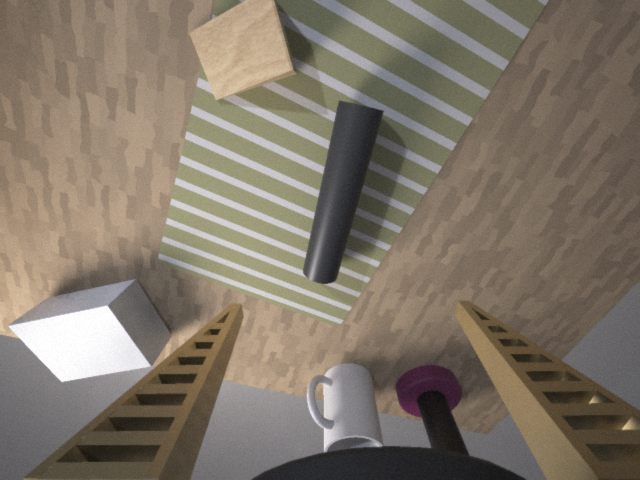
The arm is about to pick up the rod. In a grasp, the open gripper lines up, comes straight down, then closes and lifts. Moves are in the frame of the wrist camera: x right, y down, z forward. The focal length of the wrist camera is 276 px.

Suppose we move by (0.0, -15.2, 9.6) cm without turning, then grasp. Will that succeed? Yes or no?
No

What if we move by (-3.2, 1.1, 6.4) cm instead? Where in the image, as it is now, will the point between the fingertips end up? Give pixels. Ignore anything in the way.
(291, 300)

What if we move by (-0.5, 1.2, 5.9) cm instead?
(331, 304)

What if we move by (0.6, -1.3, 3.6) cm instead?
(351, 271)

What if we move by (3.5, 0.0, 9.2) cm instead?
(381, 279)
